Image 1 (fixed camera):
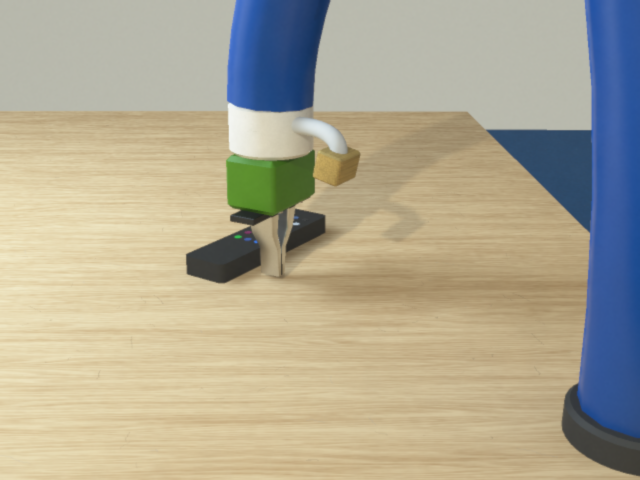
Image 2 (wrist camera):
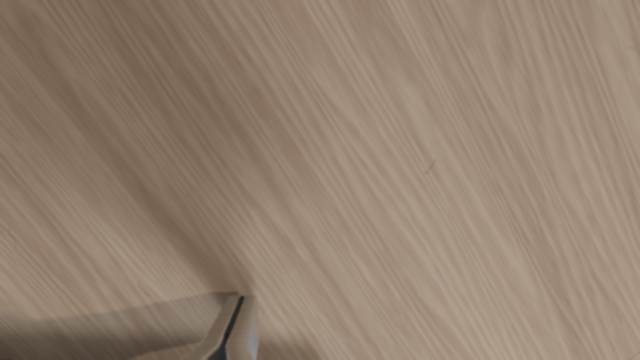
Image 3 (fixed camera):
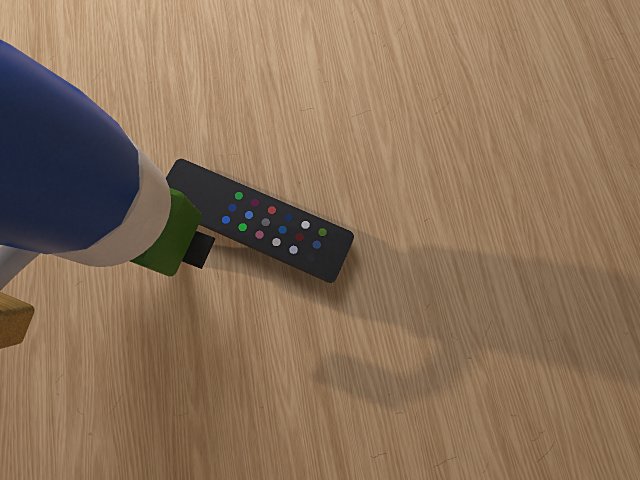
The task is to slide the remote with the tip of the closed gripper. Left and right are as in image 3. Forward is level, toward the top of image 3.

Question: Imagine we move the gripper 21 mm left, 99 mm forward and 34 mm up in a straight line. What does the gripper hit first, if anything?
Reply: The remote
